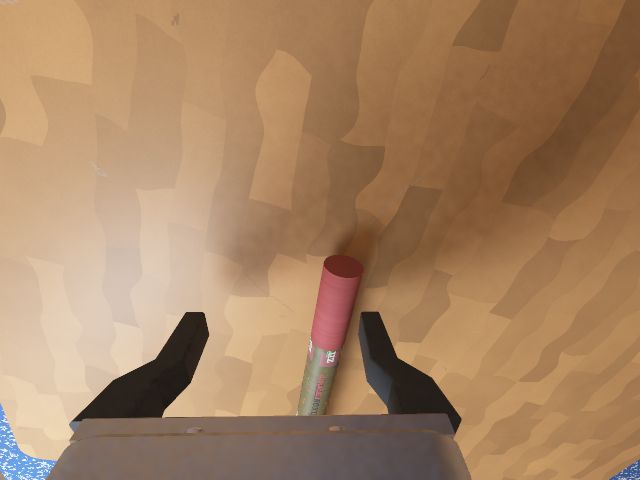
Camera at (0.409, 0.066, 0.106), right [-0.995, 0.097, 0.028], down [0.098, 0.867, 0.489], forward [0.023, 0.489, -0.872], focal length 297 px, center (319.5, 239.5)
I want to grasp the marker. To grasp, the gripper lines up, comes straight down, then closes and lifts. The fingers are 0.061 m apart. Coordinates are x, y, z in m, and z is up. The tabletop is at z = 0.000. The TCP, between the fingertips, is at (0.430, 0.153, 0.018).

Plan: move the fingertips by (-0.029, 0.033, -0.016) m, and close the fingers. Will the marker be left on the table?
Yes.
